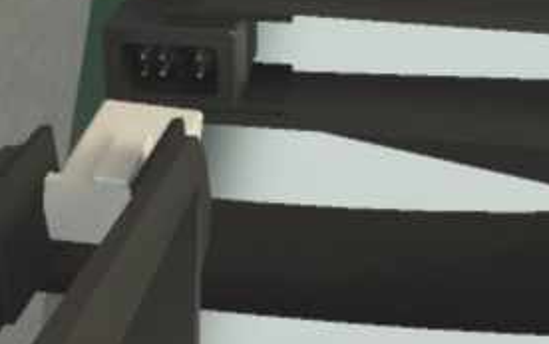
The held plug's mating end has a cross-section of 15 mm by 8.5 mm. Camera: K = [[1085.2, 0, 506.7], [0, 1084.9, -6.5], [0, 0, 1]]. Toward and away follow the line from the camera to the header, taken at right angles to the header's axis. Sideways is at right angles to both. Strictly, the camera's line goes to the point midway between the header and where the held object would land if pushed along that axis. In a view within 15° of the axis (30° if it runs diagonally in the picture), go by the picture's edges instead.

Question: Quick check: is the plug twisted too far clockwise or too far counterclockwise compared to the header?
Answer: clockwise
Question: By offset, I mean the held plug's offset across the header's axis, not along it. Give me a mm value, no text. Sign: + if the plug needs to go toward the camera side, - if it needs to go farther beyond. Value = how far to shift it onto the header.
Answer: 4.3
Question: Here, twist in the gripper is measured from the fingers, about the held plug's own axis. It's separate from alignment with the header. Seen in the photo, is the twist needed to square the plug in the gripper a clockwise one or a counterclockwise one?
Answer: It's a counterclockwise twist.
